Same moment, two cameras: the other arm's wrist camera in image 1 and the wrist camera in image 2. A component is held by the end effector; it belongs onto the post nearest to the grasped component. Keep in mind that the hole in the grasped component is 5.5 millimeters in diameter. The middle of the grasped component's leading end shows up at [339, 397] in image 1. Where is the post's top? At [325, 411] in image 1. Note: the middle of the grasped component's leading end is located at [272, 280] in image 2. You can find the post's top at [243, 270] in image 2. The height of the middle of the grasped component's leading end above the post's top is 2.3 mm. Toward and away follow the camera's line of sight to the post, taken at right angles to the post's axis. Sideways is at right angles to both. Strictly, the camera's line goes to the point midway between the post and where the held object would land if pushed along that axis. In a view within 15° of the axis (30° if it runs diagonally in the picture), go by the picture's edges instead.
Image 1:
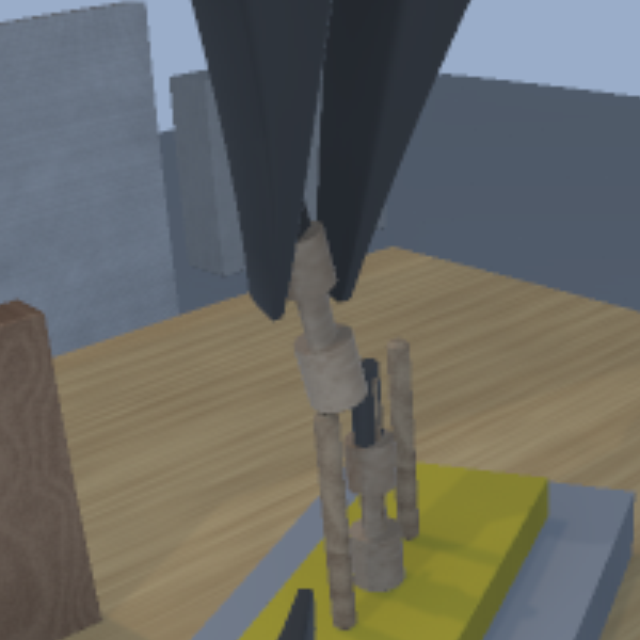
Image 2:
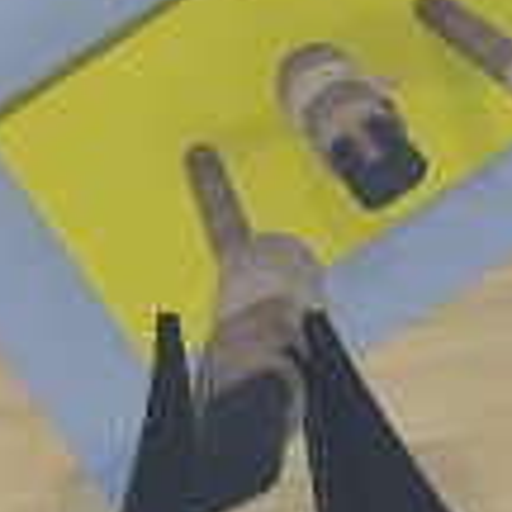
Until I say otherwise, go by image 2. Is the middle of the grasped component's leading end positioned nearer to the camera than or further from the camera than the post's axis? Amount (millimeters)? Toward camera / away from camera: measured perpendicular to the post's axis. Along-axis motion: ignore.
further, 1.5 mm
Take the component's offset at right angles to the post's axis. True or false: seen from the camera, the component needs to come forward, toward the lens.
True
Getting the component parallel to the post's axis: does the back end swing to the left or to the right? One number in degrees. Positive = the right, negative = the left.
11
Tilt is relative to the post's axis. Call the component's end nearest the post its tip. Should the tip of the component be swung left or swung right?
It should be swung left.
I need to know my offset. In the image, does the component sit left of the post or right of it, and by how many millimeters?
Right of it, 2.6 mm
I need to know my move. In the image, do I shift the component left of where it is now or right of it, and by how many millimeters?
Left of it, 2.6 mm
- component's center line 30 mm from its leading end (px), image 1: [300, 257]
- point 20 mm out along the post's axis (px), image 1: [317, 313]
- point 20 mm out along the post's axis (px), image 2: [267, 333]
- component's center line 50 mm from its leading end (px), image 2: [232, 475]
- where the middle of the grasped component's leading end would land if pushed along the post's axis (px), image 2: [269, 273]
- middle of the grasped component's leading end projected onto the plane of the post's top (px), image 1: [340, 408]
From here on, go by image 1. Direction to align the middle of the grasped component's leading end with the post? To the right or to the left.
left
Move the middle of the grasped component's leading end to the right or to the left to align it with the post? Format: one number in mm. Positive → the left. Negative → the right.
2.8
